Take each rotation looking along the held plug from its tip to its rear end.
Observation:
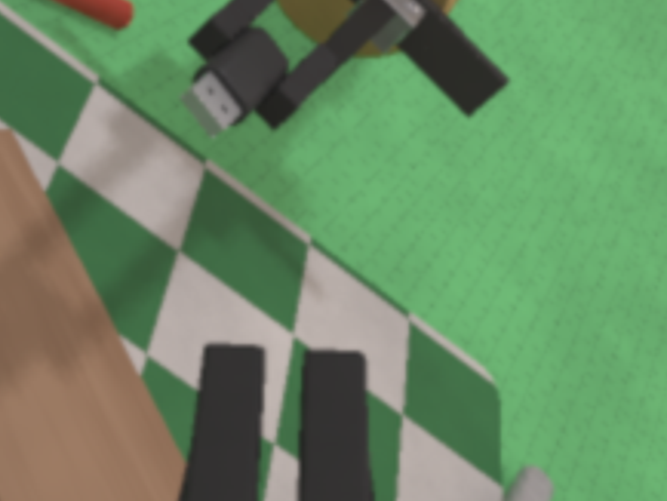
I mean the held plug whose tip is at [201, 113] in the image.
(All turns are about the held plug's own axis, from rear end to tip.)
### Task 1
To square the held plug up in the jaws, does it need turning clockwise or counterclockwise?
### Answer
counterclockwise
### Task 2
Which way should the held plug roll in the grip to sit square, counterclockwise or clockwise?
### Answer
counterclockwise
